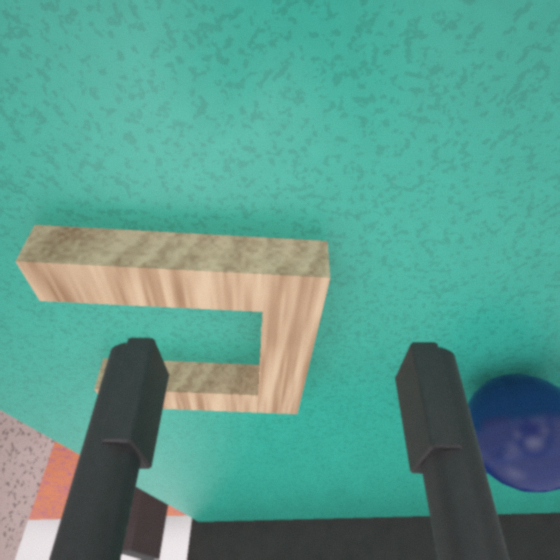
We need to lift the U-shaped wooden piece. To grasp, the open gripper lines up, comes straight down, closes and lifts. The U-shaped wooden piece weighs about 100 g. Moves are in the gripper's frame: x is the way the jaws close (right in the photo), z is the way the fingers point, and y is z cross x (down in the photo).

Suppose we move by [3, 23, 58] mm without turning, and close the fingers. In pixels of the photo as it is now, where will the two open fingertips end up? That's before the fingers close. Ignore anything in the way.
[207, 258] and [373, 260]

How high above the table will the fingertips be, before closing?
13 mm

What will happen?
A finger hits the U-shaped wooden piece on the way in.

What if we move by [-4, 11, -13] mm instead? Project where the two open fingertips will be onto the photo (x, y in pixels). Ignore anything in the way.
[146, 417] and [385, 421]

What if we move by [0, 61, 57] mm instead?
[211, 312] and [353, 314]
